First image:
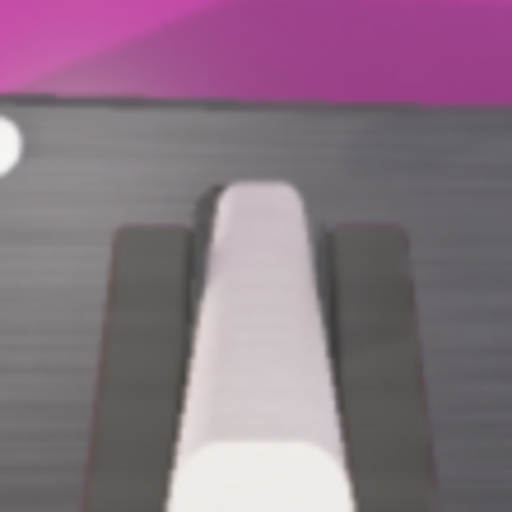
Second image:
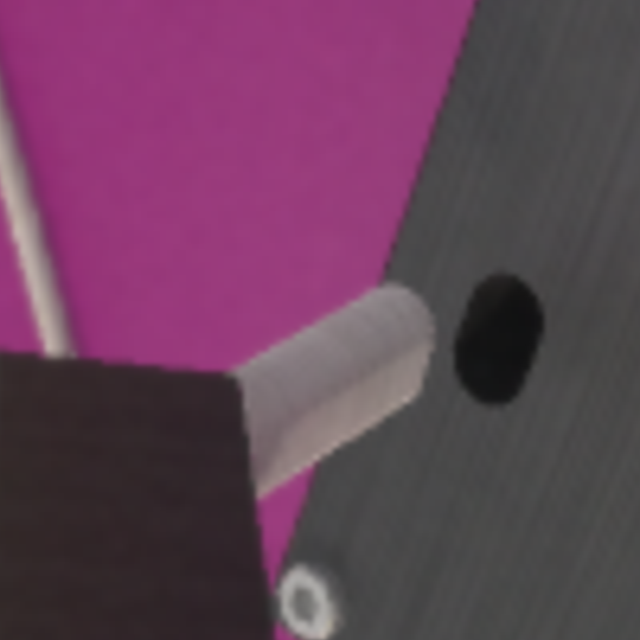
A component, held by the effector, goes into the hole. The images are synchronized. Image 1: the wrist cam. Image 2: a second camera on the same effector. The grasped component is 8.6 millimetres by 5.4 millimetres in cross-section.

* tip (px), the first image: (260, 212)

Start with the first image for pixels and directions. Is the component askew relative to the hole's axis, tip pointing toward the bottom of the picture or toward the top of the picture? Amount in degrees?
up, 9°

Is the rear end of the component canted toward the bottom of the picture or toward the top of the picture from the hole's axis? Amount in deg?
down, 9°
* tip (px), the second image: (393, 344)
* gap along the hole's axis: 0.011 m

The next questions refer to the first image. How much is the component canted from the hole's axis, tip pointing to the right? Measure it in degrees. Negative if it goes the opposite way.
8

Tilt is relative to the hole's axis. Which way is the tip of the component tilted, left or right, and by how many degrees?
Right, 8 degrees
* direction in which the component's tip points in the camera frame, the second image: [0.64, -0.32, 0.70]
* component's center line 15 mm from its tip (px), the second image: (257, 426)
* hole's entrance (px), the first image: (237, 220)
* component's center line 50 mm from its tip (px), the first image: (260, 360)
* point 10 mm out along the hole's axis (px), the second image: (406, 361)
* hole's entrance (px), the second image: (497, 340)
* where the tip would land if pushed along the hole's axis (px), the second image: (494, 321)
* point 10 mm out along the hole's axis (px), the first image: (249, 221)
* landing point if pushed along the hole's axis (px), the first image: (247, 212)

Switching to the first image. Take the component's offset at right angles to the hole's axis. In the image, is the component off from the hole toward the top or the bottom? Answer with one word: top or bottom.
top

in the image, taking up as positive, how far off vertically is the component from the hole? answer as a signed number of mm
+1 mm

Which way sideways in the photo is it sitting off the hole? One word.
right

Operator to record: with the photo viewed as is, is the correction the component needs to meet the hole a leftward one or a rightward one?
Leftward

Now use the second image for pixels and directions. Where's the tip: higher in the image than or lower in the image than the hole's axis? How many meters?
higher, 0.001 m

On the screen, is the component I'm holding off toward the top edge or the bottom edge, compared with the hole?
top
